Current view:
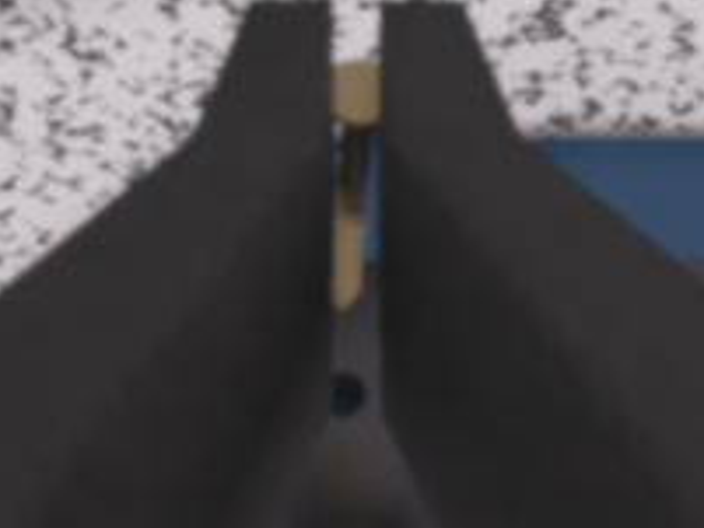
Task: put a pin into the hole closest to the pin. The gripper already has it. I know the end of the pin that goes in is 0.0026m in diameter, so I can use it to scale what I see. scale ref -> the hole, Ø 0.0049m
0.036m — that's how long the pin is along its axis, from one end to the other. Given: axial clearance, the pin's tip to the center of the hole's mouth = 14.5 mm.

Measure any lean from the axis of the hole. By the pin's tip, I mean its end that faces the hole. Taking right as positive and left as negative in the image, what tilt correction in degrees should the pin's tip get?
3°
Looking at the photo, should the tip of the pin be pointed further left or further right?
It should be pointed further right.
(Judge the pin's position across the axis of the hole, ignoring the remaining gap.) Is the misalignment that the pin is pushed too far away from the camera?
Yes
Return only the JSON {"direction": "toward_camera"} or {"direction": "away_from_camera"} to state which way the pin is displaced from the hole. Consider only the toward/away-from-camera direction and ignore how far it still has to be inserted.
{"direction": "away_from_camera"}
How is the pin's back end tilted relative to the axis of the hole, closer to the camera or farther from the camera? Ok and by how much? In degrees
Closer, 1°
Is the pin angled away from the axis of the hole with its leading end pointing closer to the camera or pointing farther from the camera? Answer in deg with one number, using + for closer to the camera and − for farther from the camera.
-1
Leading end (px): (342, 307)
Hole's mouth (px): (343, 394)
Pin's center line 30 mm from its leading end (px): (356, 135)
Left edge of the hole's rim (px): (319, 394)
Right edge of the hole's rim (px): (367, 393)
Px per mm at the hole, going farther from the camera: 9.8
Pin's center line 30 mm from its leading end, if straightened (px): (339, 129)
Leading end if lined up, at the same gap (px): (342, 329)
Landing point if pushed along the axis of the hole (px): (343, 373)
